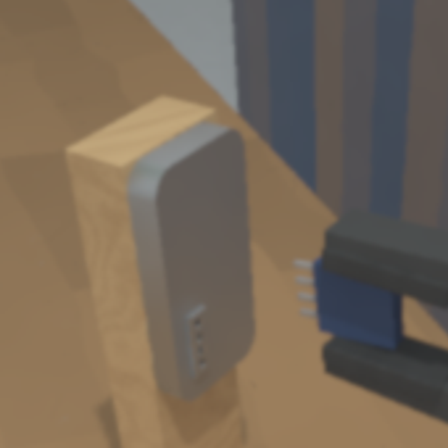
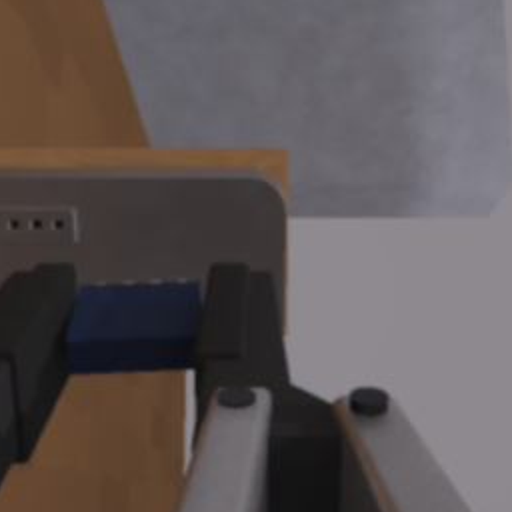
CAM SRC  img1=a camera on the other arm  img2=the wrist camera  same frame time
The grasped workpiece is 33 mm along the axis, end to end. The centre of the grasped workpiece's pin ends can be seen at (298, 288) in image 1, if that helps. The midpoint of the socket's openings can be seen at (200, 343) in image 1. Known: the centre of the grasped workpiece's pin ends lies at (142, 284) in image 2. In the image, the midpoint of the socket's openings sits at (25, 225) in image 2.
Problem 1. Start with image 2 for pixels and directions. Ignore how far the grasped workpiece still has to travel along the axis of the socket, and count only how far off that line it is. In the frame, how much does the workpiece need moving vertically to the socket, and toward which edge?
1 mm, toward the top edge
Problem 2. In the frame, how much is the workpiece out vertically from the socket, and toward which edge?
1 mm, toward the bottom edge
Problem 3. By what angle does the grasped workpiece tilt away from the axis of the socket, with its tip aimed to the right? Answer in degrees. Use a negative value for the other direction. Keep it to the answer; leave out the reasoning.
-6
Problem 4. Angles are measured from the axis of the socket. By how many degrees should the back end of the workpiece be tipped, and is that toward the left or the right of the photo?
6°, toward the left.
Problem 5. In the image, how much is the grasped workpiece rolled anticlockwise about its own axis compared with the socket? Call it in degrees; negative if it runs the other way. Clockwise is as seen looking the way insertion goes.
0
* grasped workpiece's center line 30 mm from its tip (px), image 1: (389, 307)
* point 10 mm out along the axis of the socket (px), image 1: (225, 353)
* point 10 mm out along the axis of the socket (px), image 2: (13, 237)
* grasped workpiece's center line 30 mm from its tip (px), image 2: (137, 348)
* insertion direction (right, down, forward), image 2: [0.00, -0.34, 0.94]
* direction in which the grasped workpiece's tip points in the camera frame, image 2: [-0.10, -0.35, 0.93]
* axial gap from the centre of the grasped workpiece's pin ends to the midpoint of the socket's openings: 39 mm
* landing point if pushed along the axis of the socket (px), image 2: (164, 228)
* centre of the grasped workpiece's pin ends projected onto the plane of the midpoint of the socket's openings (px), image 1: (192, 252)
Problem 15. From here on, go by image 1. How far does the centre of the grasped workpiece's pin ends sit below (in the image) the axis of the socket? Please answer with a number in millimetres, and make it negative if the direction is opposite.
-25
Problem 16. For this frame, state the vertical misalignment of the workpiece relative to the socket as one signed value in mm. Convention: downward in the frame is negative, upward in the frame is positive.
+25 mm
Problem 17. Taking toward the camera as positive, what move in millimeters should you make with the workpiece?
-20 mm
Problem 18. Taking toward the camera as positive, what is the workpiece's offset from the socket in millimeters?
20 mm
